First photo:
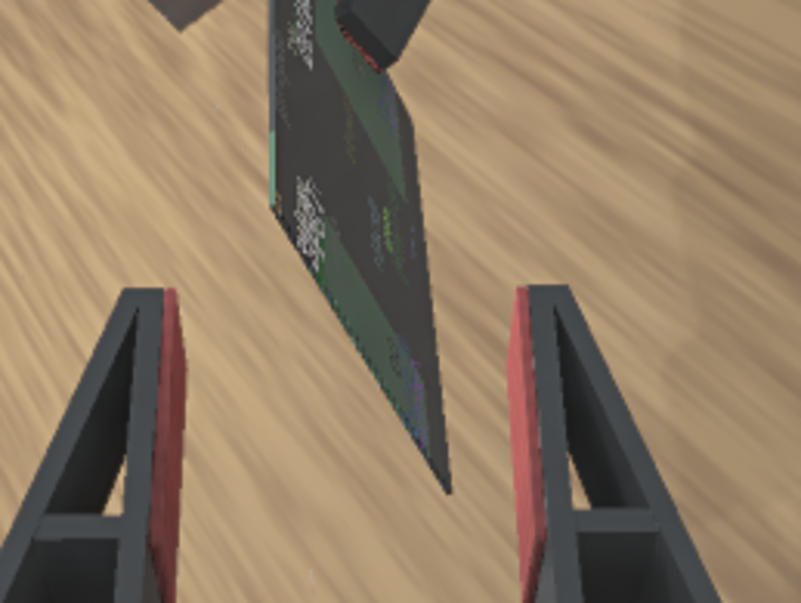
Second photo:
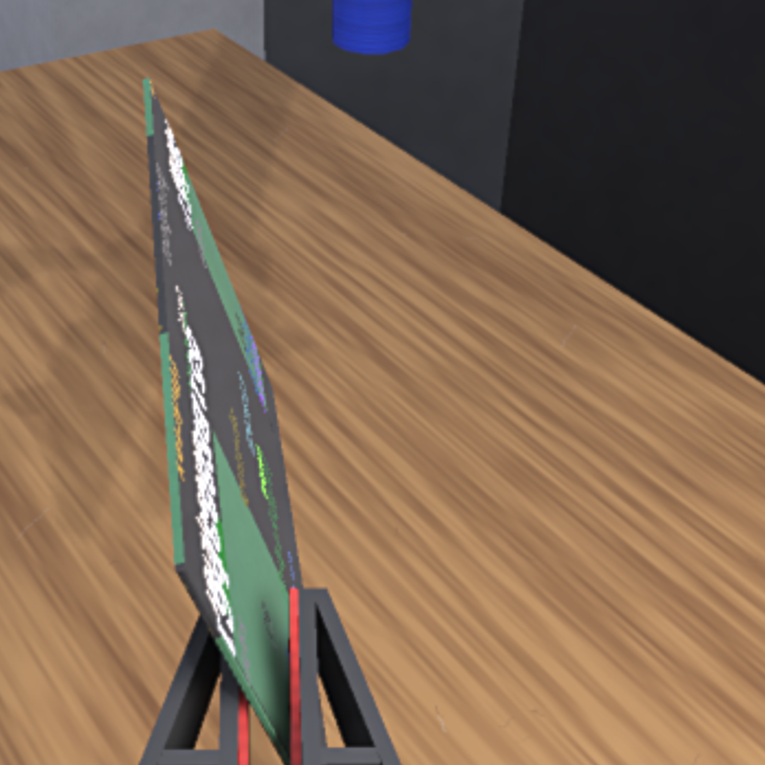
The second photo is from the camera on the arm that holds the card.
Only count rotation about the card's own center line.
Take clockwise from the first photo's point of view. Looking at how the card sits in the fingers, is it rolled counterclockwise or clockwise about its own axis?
Clockwise

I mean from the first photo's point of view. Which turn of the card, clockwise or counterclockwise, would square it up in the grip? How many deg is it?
Counterclockwise, 17 degrees

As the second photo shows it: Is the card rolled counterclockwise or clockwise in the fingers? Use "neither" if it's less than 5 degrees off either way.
Counterclockwise

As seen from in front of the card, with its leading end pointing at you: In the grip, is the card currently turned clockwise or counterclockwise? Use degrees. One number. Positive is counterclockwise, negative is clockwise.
-17
